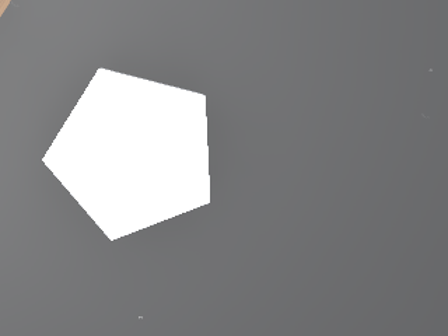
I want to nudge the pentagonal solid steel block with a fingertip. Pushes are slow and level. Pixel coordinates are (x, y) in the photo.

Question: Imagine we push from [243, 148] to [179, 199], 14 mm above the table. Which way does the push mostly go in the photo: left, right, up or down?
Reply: left

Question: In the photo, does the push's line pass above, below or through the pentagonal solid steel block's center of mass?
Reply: Below it

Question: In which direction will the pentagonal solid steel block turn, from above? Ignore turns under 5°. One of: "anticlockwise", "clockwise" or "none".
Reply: clockwise
